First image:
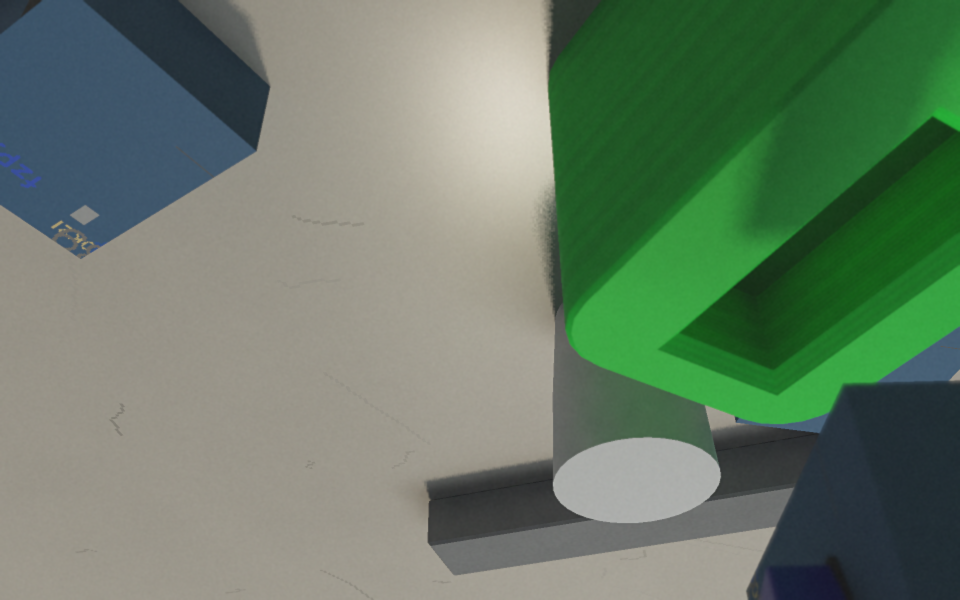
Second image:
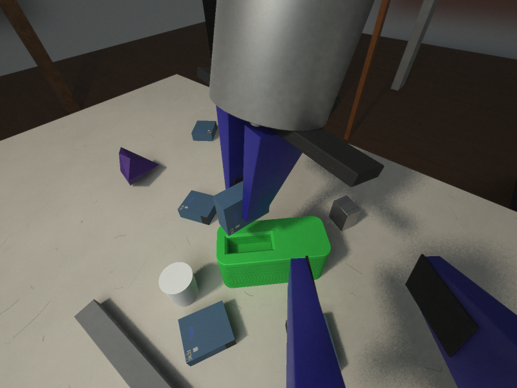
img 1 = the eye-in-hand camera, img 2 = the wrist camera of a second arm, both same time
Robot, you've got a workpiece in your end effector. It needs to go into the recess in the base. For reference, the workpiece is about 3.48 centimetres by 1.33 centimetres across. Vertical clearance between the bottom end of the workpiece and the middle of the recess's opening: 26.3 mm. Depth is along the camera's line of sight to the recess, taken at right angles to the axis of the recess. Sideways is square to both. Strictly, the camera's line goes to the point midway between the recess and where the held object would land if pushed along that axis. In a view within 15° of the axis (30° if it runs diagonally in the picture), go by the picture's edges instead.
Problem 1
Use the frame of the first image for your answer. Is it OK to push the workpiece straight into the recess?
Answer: Not yet. Roll the workpiece 30 deg clockwise, as seen from its rear end. Shift the workpiece 4.1 mm to the right and 2.5 mm away from the viewer. Then guide it straight in.
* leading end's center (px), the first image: (865, 501)
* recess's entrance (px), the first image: (846, 273)
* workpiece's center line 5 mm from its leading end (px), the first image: (882, 556)
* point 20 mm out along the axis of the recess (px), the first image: (899, 441)
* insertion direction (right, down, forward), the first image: [0.00, -0.76, 0.65]
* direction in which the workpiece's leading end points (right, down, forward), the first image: [-0.03, -0.76, 0.65]
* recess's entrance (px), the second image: (249, 242)
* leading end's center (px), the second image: (244, 217)
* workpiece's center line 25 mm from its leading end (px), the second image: (242, 194)
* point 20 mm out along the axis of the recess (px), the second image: (248, 227)
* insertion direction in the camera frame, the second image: [0.03, 0.69, 0.73]
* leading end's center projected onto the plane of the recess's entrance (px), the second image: (246, 237)
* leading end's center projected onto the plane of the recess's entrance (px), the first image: (800, 270)
